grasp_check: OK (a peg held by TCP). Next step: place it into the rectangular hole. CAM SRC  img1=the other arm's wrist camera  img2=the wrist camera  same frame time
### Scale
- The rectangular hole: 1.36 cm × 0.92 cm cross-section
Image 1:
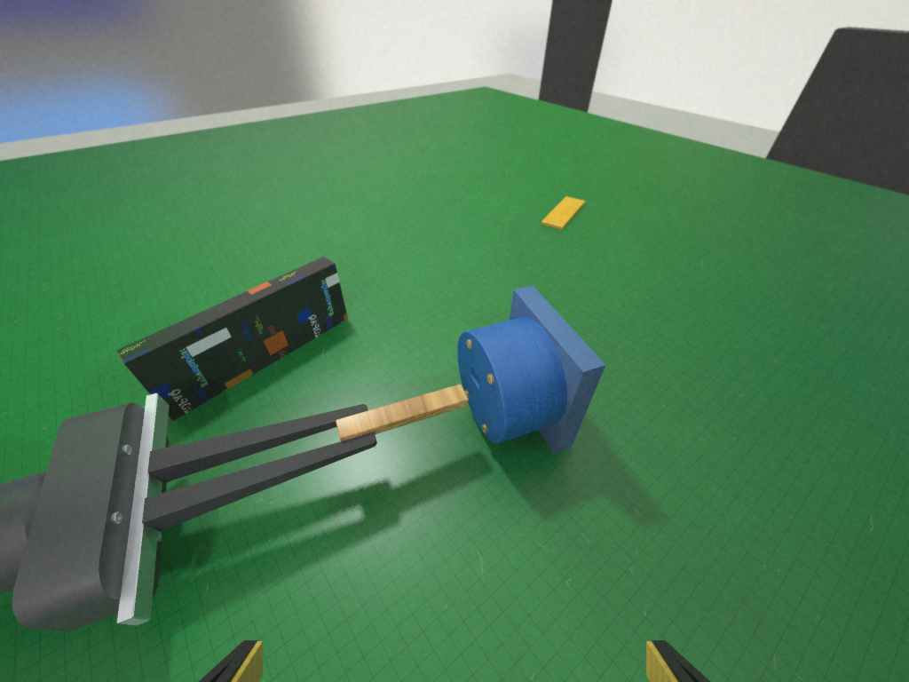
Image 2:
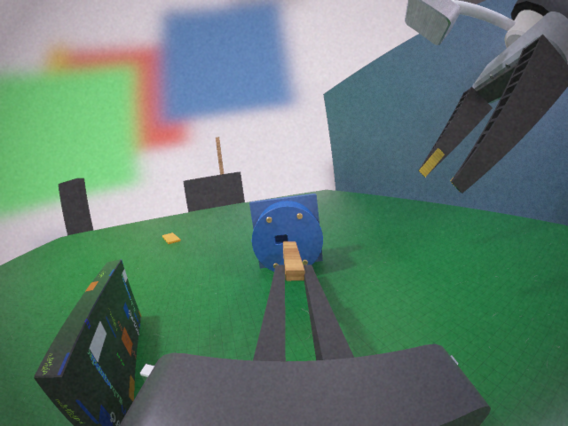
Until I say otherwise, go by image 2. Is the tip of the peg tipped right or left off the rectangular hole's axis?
left

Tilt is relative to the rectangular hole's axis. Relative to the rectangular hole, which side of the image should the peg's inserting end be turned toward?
Right

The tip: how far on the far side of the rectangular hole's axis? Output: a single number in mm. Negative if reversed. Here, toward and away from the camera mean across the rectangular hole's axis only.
3

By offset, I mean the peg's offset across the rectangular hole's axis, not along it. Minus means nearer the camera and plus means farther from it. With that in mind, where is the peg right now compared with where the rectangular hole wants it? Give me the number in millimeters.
+3 mm

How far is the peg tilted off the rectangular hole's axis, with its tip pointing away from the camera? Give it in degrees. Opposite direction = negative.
3.5

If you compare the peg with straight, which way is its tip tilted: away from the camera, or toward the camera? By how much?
Away from the camera, 3.5 degrees

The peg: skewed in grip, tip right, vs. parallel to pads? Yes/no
no

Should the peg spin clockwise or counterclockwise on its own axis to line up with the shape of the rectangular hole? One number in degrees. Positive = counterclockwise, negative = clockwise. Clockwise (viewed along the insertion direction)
7.3

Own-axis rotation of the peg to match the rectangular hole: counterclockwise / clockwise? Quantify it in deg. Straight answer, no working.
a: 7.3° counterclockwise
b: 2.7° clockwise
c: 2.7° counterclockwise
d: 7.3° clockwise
a
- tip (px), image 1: (463, 394)
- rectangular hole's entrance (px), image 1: (474, 377)
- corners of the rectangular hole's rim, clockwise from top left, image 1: (471, 365), (479, 380), (478, 389), (470, 374)
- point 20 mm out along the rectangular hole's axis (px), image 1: (446, 385)
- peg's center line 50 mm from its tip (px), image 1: (388, 417)
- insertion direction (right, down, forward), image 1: [0.93, -0.24, 0.27]
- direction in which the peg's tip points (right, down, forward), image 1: [0.92, -0.22, 0.34]
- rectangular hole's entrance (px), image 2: (281, 239)
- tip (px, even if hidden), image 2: (289, 245)
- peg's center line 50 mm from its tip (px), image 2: (292, 261)
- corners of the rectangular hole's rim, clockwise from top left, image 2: (274, 236), (287, 234), (288, 243), (275, 244)
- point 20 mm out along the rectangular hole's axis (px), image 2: (281, 245)
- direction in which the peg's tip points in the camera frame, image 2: [-0.03, -0.12, 0.99]
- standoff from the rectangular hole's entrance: 11 mm
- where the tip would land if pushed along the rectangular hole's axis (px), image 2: (289, 242)
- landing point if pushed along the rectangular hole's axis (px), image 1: (479, 390)
